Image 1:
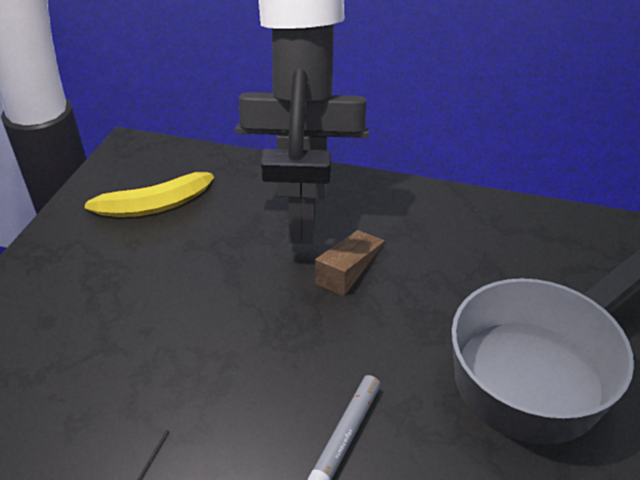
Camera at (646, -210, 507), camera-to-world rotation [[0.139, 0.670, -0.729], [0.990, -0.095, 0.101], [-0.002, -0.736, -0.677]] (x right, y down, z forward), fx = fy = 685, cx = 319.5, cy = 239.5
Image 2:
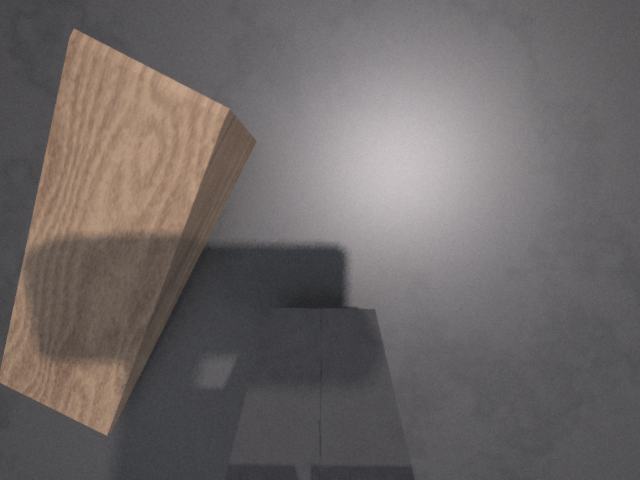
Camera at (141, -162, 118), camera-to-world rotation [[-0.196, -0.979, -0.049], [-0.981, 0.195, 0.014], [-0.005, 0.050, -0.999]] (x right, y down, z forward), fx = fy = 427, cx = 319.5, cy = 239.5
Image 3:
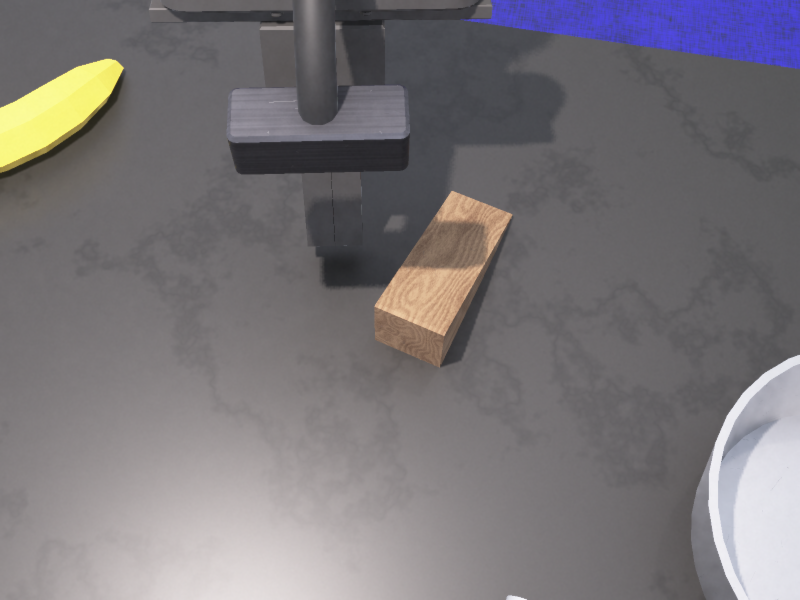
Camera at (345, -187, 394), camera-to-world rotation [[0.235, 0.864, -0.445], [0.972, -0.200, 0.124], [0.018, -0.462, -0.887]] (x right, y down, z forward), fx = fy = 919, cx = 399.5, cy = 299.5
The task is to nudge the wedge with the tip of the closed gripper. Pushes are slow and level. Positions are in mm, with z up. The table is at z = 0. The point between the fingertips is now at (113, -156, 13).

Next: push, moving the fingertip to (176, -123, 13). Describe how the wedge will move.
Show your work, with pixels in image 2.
The push goes from (321, 330) to (137, 107).
In image 2, it goes mostly up.
The center of mass is at (130, 220).
The push's line passes right of the center of mass.
Pushing up, right of the center of mass, turns it counterclockwise.
Answer: It slides, and turns counterclockwise by about 40° (seen from above).

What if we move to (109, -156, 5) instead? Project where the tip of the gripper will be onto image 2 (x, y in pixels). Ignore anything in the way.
(324, 339)
